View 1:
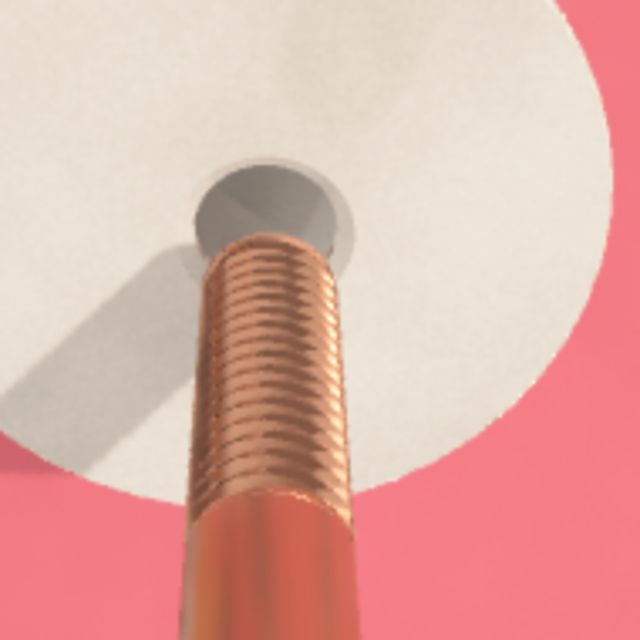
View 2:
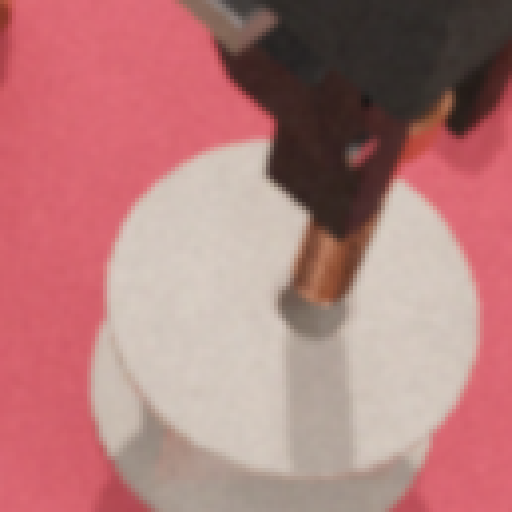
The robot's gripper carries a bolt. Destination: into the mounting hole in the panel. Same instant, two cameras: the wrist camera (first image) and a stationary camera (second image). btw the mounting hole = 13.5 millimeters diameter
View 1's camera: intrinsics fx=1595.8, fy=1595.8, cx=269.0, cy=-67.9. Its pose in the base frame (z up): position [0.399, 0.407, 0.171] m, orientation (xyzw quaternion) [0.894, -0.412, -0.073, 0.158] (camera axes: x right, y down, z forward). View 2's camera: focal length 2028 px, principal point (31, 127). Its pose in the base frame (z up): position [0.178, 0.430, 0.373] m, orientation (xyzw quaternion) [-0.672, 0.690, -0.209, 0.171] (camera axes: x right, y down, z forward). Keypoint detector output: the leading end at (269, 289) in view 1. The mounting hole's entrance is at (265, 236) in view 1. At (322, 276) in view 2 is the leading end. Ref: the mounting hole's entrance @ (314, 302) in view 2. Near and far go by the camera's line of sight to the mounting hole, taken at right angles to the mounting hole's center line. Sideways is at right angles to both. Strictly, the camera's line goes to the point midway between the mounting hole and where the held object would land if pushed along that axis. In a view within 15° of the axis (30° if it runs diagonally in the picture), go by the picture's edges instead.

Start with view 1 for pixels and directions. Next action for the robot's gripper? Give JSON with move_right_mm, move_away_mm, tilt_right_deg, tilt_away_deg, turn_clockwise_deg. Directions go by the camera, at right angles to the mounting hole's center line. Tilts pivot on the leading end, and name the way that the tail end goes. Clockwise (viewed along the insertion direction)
{"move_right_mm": -0.3, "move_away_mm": 0.5, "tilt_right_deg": 0, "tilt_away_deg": 0, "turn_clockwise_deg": 0}
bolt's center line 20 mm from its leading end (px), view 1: (269, 437)
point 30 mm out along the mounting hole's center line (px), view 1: (264, 445)
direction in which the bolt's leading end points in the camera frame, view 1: [0.00, -0.34, 0.94]
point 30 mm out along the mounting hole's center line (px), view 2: (342, 224)
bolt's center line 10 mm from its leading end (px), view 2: (331, 250)
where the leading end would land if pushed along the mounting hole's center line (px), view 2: (313, 300)
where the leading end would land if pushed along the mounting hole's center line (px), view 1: (269, 231)
